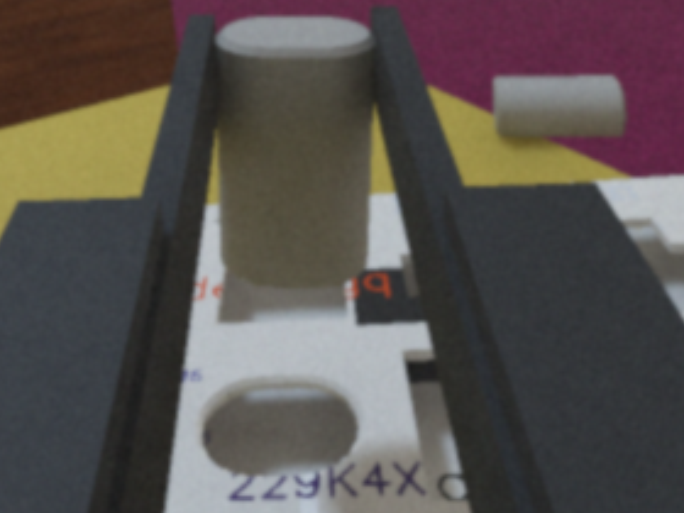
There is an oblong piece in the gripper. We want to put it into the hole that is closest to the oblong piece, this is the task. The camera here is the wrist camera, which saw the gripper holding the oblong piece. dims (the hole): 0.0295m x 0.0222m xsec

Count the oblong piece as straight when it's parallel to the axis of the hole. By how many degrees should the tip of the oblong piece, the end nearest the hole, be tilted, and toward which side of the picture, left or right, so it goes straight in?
5.4° to the right
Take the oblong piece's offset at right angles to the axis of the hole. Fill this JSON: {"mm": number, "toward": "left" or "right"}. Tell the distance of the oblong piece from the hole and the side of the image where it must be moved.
{"mm": 5.8, "toward": "left"}
